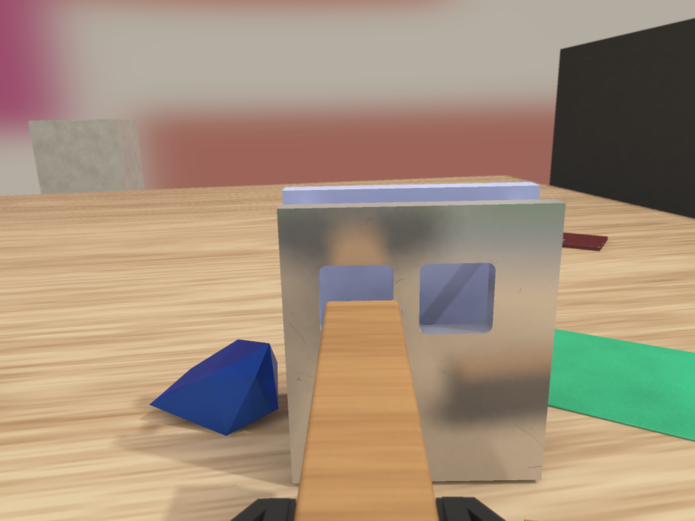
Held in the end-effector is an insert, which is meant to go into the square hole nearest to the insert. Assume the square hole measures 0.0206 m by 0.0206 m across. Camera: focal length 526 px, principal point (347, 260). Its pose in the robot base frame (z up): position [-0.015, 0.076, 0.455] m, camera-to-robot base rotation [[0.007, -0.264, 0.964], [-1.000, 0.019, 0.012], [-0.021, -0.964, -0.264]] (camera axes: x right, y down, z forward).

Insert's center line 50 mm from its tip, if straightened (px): (369, 458)
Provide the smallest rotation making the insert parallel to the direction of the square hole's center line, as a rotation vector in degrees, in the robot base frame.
[0, 3, 1]
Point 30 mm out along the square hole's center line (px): (357, 346)
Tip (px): (362, 334)
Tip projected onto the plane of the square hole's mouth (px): (361, 313)
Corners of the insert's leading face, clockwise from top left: (325, 301), (398, 300), (398, 365), (328, 366)
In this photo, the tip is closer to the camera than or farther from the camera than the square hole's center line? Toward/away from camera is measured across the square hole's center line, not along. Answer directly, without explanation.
Farther
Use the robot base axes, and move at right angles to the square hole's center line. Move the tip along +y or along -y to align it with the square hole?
+y
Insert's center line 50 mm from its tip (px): (365, 471)
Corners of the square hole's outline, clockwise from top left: (317, 266), (393, 264), (393, 334), (320, 336)
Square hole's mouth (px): (356, 301)
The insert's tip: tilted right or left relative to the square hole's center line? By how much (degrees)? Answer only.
Right, 1°
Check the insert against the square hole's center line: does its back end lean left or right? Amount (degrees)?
Left, 1°
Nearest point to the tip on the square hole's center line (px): (357, 320)
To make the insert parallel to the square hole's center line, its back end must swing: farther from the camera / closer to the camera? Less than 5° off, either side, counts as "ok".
ok
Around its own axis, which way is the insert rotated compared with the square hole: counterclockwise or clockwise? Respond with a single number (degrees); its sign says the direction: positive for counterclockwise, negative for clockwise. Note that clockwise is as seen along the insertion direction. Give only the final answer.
0
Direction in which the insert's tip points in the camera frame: [0.02, -0.31, 0.95]
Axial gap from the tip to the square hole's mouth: 14.7 mm
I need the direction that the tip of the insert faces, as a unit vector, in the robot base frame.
[1.00, -0.01, 0.05]
